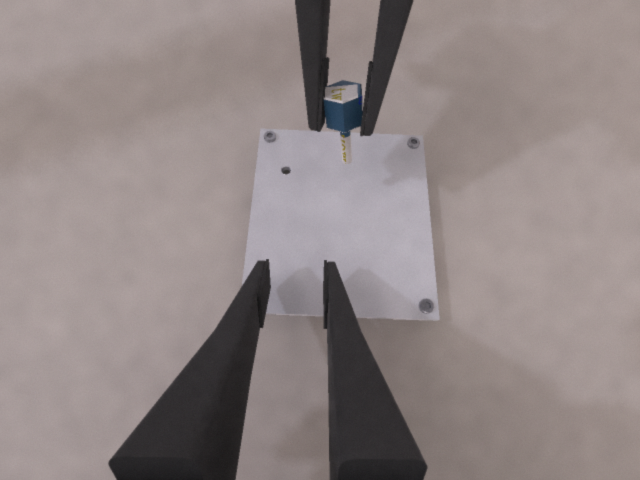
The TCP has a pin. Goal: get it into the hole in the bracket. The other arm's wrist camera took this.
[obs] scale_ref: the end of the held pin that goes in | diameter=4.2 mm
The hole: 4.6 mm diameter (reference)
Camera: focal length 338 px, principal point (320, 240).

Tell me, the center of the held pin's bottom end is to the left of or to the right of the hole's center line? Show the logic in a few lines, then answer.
Tip at (347, 161), hole at (286, 169)
Gap along the axis ≈ 22.8 mm
Pushed straight in, it lands at (342, 188)
Its miss has a component of 56.7 px to the right
Scale that way ≈ 2.03 px/mm
Offset = 56.7 / 2.03 = 27.9 mm
Answer: right

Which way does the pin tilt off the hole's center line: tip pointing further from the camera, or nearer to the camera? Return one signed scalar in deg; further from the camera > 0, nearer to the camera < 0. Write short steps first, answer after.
If it were straight, the pin would be seen about 35° from end-on
It's seen about 51° from end-on
Its top leans 51 - 35 = 16° further from the camera, so its tip points nearer to the camera
Answer: -16

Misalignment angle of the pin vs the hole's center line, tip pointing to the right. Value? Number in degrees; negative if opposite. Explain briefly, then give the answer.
Tip at (347, 161)
30 mm back along its center line: (342, 94)
If it were straight, that would be at (355, 111)
The difference has a component of 11.8 px to the left
At about 2.85 px/mm, that's 11.8 / 2.85 = 4.1 mm
Its top leans asin(4.1 / 30) = 8° that way, so its tip points to the right
Answer: +8

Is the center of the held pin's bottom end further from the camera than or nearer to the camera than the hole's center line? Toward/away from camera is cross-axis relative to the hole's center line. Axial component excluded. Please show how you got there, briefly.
Tip at (347, 161), hole at (286, 169)
Gap along the axis ≈ 22.8 mm
Pushed straight in, it lands at (342, 188)
Its miss has a component of 17.4 px nearer to the camera
Scale that way ≈ 1.76 px/mm
Offset = 17.4 / 1.76 = 9.9 mm
Answer: nearer

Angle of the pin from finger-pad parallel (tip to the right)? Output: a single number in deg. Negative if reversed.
+8

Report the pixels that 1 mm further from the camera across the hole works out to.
1.7

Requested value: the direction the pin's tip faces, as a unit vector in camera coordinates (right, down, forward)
[0.11, 0.61, 0.78]

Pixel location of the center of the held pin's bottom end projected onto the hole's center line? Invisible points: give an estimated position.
(282, 141)
